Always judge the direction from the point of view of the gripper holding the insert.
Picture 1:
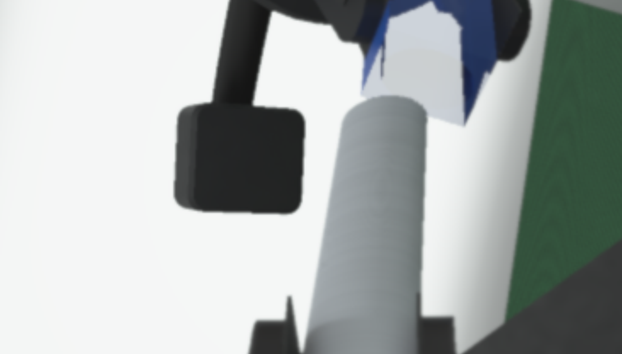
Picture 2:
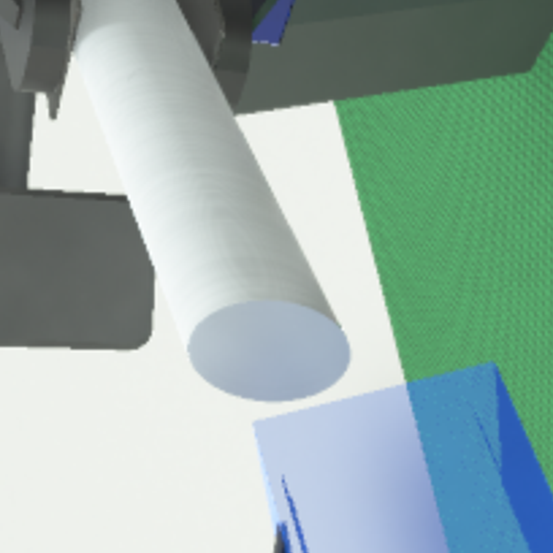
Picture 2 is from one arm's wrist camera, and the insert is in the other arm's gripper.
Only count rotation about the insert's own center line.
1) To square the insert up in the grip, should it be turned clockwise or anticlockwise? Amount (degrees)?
clockwise, 12 degrees

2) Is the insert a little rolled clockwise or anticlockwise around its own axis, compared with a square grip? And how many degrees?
anticlockwise, 12 degrees
